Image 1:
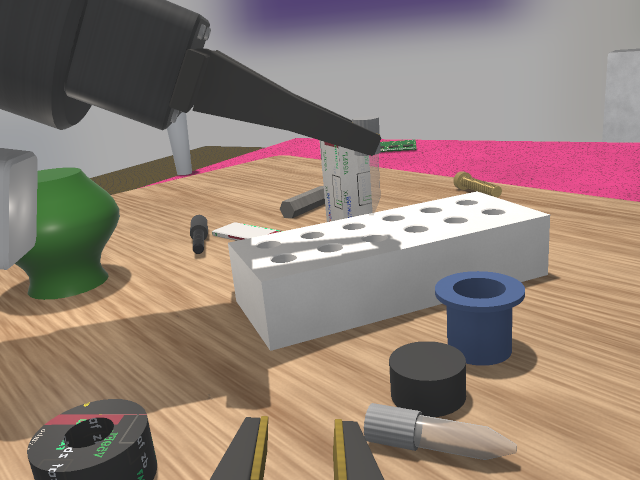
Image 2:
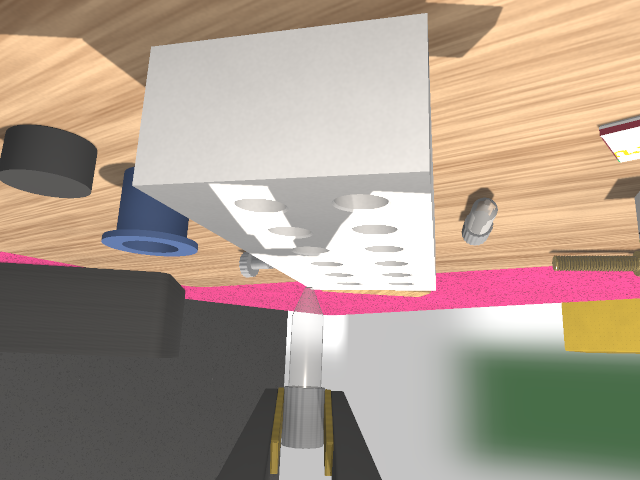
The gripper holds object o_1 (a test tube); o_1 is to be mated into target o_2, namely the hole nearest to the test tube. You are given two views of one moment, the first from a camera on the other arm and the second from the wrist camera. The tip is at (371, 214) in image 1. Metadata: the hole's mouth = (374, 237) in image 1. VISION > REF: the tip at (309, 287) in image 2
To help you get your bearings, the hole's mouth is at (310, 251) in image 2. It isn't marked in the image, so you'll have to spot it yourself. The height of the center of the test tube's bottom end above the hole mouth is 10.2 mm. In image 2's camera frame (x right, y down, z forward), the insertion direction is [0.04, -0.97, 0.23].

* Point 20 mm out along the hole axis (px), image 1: (371, 191)
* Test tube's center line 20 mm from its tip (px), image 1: (368, 167)
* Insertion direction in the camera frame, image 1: [0.09, 0.94, 0.32]
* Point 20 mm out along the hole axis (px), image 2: (307, 324)
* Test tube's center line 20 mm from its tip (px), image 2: (305, 363)
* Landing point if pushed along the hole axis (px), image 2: (310, 250)
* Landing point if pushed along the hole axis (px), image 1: (372, 238)
